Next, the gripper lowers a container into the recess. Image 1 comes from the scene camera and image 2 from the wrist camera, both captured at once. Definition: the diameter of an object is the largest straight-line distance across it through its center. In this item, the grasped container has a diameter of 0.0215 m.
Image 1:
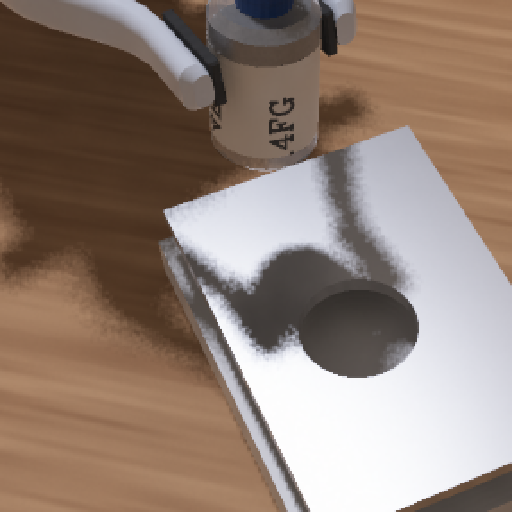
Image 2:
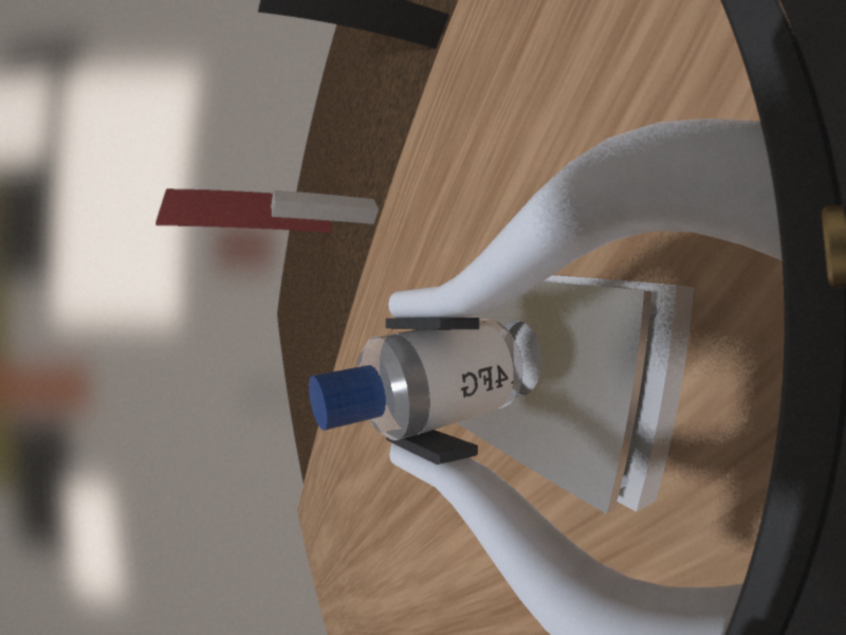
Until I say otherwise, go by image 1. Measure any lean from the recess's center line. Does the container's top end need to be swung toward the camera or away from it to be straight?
The top end needs to be swung toward the camera.
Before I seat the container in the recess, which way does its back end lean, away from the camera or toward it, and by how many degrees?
Away from the camera, by 7 degrees.
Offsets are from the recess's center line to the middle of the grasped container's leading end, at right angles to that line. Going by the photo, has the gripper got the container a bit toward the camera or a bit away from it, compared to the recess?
A bit away from the camera, 26 mm.
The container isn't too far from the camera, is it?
Yes, it is.
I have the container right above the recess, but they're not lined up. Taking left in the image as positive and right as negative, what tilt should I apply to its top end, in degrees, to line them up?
5°
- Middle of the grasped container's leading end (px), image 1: (264, 142)
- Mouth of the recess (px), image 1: (358, 327)
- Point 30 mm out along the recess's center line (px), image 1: (355, 237)
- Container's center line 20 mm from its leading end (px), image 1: (264, 59)
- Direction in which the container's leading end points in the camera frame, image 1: [-0.07, 0.62, 0.78]
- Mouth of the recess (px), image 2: (516, 358)
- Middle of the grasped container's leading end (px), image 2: (497, 361)
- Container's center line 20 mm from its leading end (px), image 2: (427, 378)
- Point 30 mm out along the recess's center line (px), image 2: (439, 363)
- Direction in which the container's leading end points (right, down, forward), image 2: [0.85, -0.13, 0.50]
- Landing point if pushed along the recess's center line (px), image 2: (582, 355)
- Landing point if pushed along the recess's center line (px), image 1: (275, 239)
